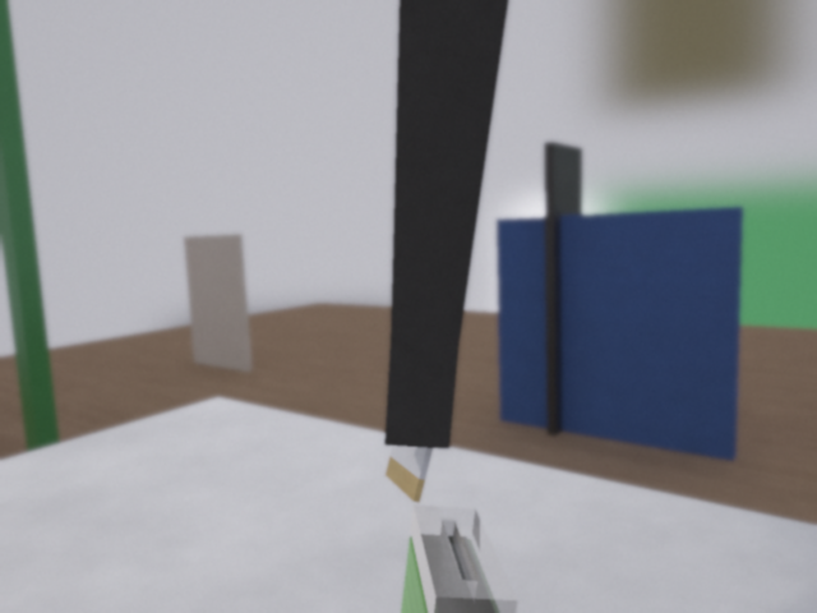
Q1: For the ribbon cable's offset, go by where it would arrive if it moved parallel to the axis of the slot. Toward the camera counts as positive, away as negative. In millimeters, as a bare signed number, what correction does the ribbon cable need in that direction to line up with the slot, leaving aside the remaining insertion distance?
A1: 11
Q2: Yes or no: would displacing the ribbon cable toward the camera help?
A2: Yes
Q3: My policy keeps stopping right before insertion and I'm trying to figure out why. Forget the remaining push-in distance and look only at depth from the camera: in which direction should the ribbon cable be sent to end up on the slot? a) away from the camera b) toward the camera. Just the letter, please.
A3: b
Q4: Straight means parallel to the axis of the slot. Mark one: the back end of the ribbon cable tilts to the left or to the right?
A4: right
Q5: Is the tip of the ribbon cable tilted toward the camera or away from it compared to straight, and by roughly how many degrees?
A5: Toward the camera, 13°
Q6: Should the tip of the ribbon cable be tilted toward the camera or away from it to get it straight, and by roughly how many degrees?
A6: Away from the camera, 13°
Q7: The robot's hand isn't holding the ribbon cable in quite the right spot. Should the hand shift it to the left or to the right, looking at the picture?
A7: It should shift it to the right.
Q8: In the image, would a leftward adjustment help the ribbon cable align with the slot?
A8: No
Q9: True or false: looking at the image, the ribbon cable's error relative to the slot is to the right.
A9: False
